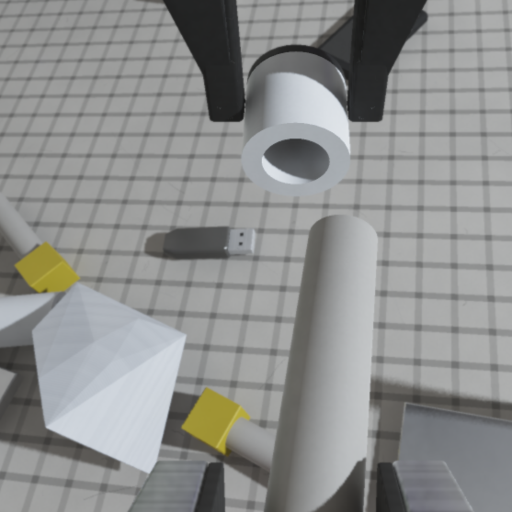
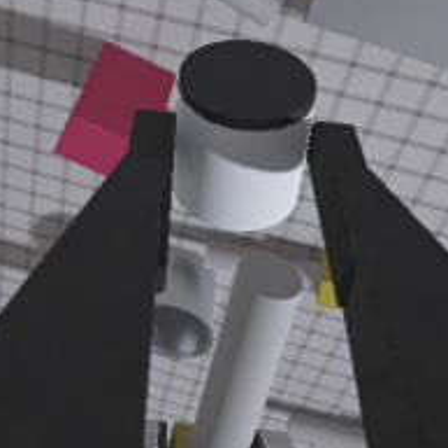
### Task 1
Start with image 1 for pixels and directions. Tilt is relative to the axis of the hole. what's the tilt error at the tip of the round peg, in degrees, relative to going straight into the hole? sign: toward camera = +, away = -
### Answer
-9°

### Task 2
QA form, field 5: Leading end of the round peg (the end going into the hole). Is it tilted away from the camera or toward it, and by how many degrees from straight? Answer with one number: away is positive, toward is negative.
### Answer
9°

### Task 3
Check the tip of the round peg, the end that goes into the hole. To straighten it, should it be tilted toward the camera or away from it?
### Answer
Toward the camera

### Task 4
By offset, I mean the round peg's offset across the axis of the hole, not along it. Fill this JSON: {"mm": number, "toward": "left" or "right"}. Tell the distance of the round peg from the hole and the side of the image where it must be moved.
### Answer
{"mm": 9.0, "toward": "left"}

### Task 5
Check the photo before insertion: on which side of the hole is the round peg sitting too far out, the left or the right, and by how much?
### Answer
The right, 9.0 mm

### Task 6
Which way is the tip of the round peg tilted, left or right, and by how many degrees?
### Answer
Right, 7 degrees

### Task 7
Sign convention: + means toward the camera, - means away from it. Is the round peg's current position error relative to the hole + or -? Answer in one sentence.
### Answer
The error is +.

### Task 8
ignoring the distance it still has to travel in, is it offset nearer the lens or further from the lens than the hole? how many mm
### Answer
nearer the lens, 1.8 mm

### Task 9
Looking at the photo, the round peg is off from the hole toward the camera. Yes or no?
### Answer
Yes
